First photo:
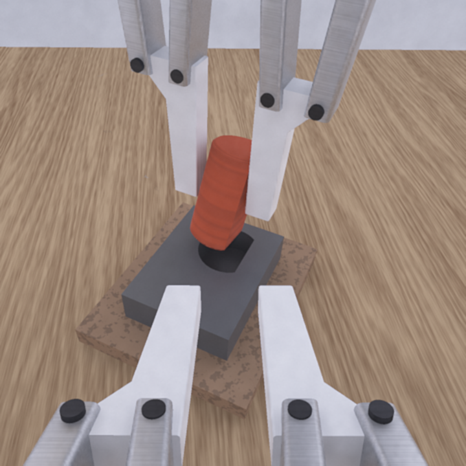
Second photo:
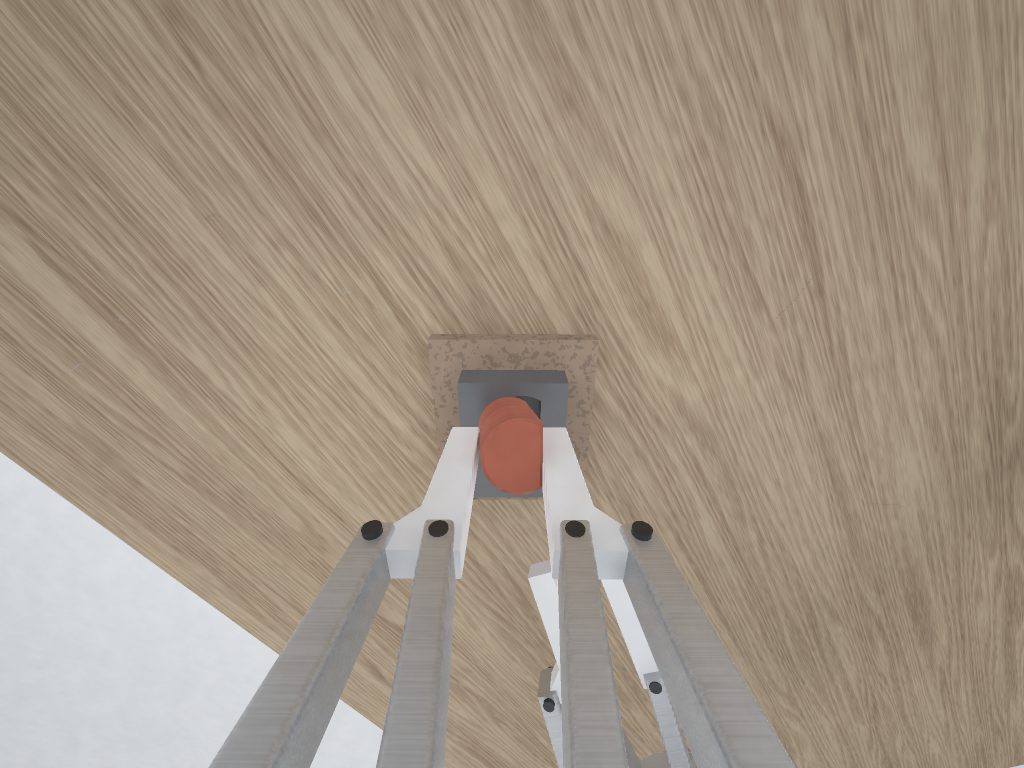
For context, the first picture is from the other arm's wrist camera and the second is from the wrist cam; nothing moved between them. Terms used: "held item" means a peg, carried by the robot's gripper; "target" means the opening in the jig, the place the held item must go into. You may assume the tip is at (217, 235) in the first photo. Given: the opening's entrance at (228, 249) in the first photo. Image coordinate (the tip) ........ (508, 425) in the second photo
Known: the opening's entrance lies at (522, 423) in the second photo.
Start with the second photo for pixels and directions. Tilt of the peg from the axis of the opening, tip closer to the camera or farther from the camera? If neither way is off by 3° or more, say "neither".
farther
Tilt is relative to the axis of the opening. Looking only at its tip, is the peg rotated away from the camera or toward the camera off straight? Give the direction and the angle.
Away from the camera, 16.4°
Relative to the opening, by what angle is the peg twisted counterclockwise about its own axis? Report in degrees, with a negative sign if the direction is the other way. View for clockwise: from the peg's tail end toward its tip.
0.0
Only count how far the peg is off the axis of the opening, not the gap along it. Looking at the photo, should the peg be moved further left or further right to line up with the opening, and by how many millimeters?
Further right, 5.7 mm
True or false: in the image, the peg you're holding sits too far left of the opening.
True
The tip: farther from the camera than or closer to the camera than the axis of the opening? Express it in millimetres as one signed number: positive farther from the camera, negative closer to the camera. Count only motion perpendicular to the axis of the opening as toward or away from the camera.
-1.5
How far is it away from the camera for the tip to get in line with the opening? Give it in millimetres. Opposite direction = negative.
+1.5
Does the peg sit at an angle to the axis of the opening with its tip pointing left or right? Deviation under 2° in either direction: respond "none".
left
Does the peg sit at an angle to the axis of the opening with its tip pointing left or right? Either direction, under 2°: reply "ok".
left
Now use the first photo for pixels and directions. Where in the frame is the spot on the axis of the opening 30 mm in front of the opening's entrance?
(232, 193)
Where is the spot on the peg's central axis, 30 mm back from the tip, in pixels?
(237, 170)
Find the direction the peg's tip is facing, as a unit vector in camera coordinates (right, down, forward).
[-0.26, 0.82, 0.51]
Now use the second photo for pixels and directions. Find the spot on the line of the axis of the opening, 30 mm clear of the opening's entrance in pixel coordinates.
(524, 467)
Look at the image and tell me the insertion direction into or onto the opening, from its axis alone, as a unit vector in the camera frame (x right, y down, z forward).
[0.00, -0.41, 0.91]
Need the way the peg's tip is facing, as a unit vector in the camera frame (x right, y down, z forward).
[-0.10, -0.13, 0.99]
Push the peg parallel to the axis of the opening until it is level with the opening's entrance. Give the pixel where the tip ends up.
(508, 420)
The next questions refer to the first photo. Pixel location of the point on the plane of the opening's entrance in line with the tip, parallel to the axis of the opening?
(217, 242)
